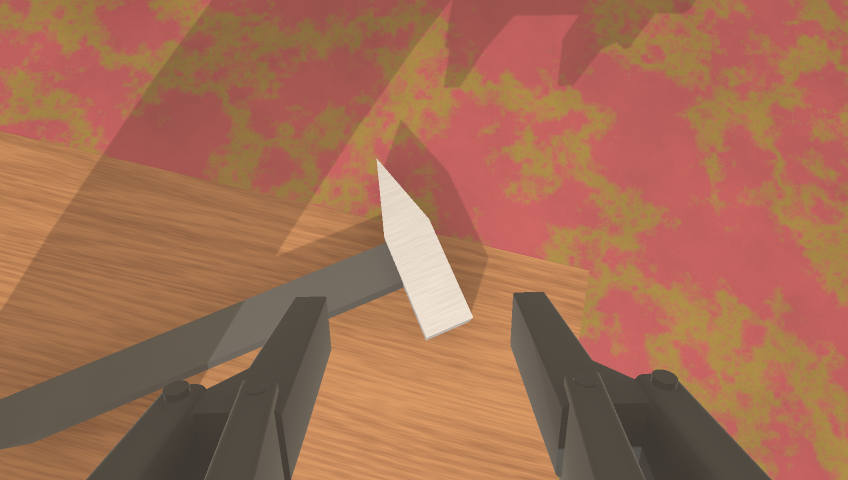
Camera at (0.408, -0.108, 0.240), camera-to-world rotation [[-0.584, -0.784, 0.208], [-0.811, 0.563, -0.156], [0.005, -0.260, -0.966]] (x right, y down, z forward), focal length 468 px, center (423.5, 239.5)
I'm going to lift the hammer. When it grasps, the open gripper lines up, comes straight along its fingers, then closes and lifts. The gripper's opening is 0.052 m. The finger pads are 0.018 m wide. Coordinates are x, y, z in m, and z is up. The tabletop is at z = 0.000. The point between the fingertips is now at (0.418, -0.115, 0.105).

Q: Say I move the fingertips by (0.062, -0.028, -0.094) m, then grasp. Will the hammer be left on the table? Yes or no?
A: No

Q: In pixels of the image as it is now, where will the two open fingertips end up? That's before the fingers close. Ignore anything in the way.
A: (344, 210) and (444, 208)

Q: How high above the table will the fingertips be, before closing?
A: 0.011 m
